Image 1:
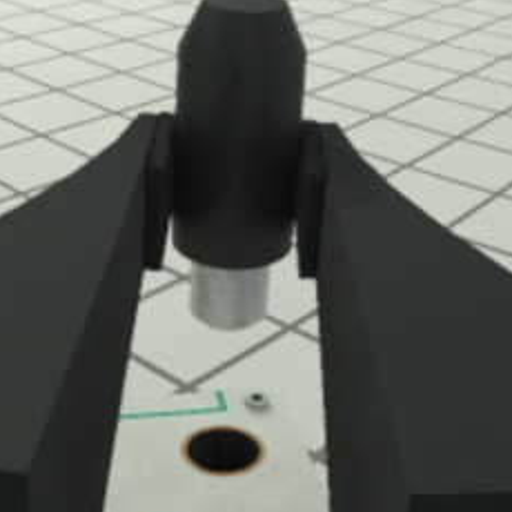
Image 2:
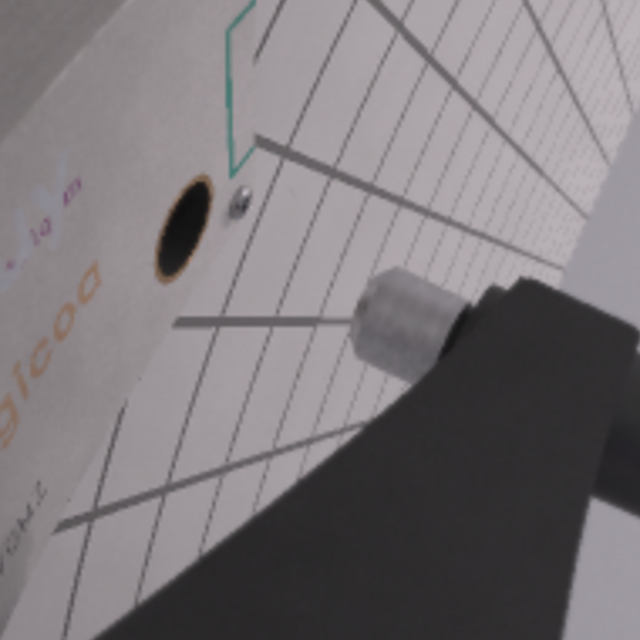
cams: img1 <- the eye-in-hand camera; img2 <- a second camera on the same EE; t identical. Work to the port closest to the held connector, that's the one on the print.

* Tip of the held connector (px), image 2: [365, 306]

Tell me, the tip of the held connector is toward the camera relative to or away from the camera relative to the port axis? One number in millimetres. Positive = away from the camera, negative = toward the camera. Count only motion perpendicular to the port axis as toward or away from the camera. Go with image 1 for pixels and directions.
0.9

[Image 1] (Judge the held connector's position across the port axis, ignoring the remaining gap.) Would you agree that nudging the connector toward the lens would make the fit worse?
No
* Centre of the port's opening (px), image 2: [184, 229]
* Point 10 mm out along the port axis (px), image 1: [224, 404]
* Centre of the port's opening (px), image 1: [223, 450]
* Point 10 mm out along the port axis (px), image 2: [248, 259]
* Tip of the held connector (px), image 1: [227, 317]
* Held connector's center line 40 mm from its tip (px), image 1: [240, 78]
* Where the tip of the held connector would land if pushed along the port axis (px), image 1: [223, 446]
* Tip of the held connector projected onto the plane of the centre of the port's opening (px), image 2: [188, 225]
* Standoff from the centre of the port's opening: 26.6 mm

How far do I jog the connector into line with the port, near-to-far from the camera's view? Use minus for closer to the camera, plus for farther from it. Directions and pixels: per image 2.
-0.7 mm

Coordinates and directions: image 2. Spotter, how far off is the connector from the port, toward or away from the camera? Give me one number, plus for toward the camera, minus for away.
-0.7 mm

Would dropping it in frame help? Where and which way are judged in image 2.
Yes

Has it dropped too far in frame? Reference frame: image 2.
No
